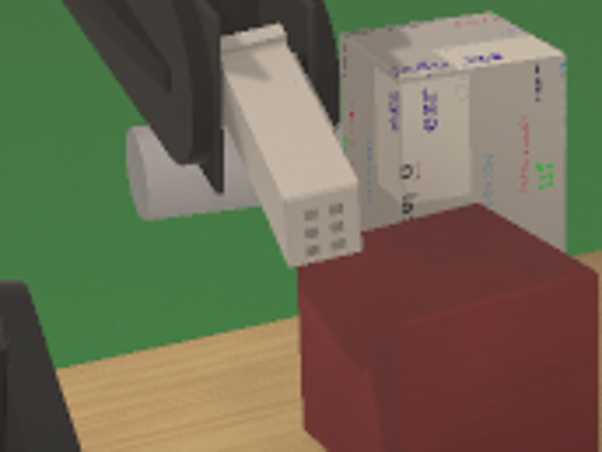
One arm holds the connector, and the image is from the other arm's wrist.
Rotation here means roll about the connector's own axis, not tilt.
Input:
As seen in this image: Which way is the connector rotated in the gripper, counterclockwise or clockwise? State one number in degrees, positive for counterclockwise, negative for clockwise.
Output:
8
